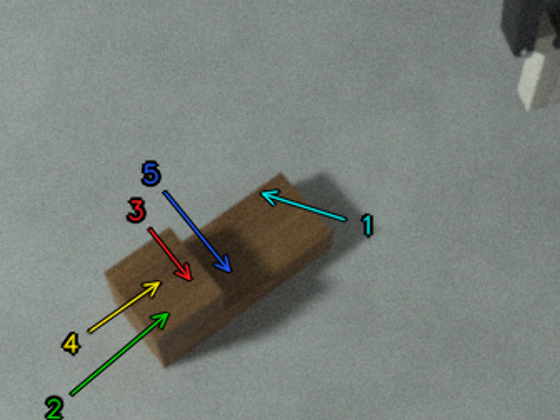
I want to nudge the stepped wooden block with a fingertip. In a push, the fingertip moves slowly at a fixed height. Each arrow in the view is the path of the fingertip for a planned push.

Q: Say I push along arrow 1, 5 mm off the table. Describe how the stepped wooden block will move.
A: It slides, and turns counterclockwise by about 25° (seen from above).
